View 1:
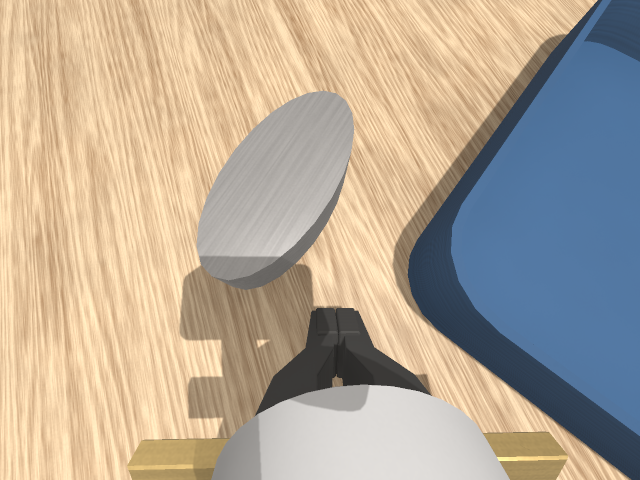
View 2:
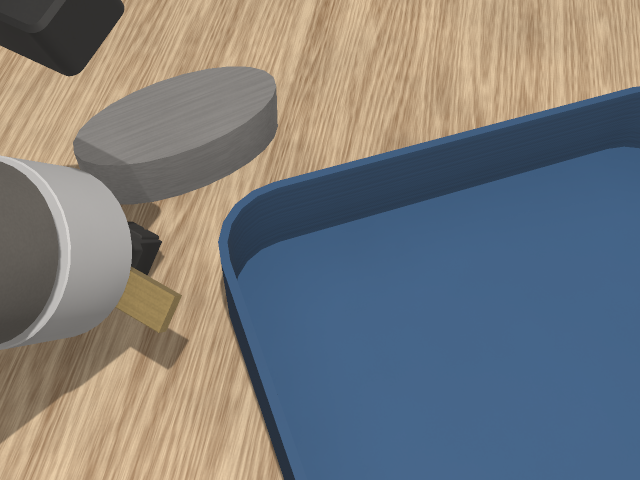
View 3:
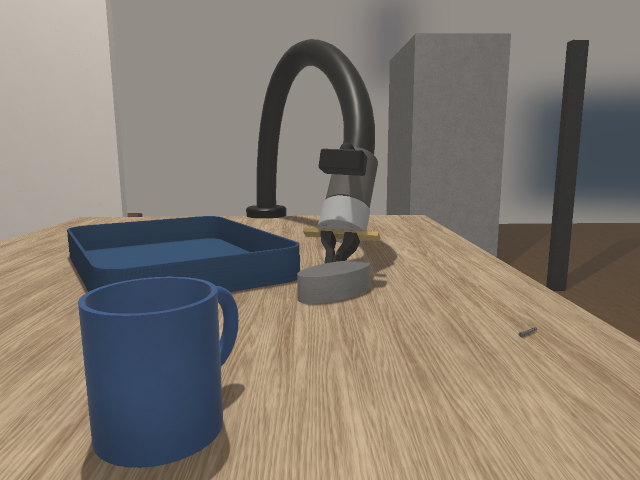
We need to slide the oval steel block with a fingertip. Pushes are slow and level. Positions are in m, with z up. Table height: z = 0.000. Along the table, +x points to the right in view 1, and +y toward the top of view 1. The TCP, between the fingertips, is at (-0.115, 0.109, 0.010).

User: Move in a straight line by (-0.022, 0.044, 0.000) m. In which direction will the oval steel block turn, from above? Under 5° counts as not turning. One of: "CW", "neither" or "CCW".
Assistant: CW
